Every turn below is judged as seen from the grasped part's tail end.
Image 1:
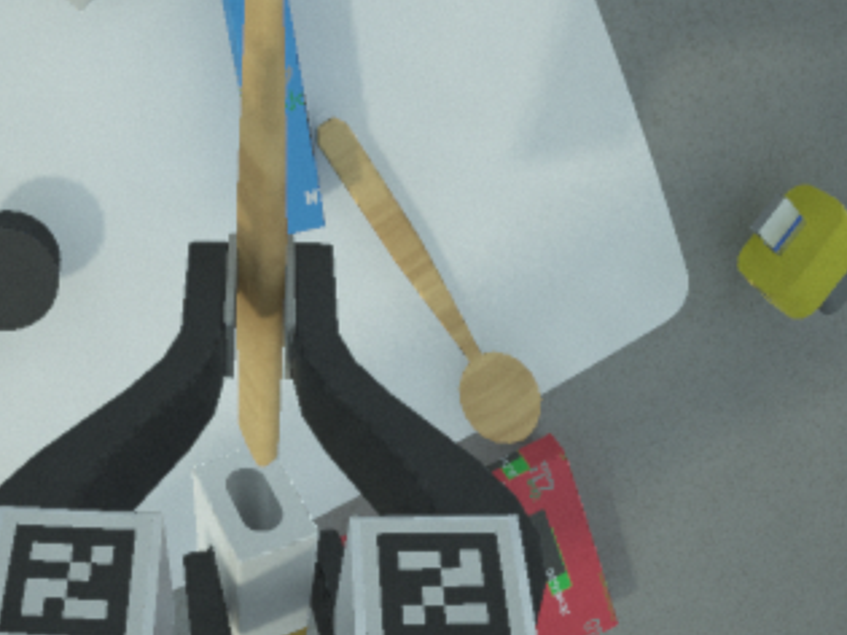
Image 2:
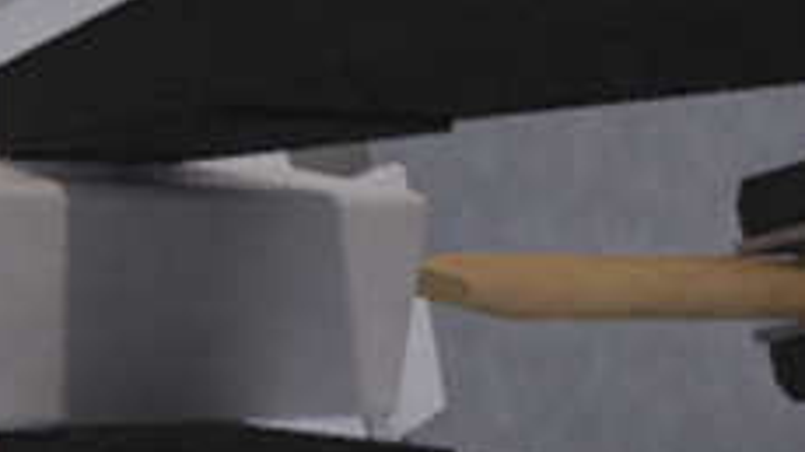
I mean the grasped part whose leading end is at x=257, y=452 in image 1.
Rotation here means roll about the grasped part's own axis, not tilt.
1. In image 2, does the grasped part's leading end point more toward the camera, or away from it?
toward
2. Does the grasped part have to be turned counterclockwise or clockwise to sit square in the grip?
clockwise
